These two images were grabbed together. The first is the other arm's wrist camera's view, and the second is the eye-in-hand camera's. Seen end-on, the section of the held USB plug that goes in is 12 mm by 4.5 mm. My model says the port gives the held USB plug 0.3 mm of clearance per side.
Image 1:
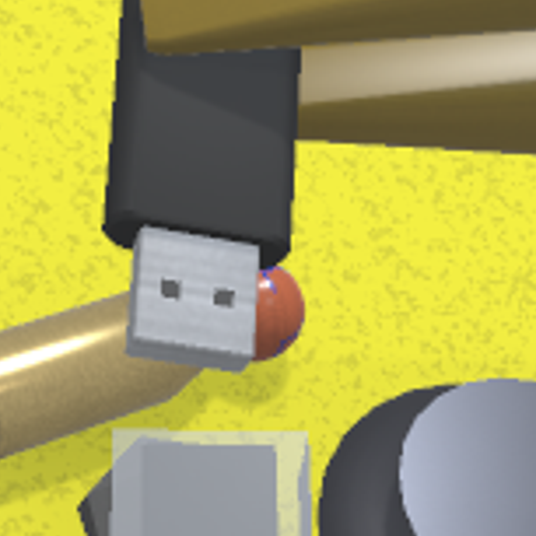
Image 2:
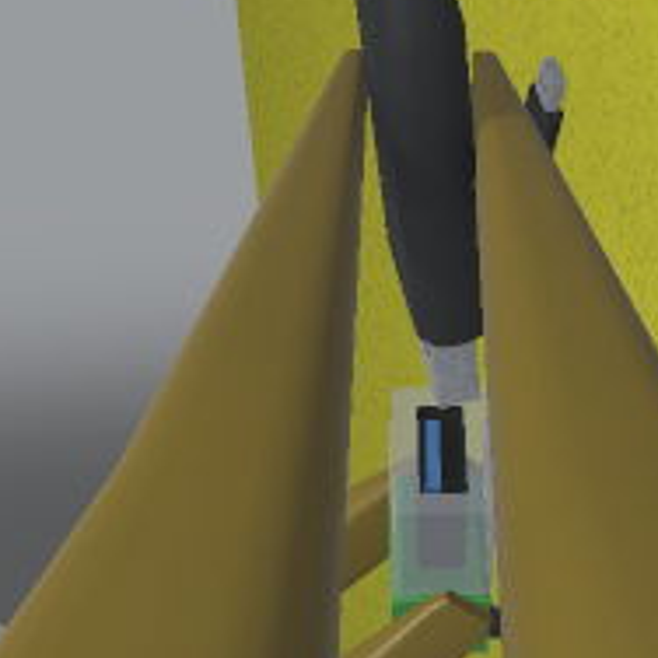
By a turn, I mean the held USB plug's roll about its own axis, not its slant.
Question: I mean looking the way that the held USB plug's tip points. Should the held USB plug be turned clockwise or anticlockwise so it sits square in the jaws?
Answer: clockwise
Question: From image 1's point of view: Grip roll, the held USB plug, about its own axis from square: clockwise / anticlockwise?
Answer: clockwise
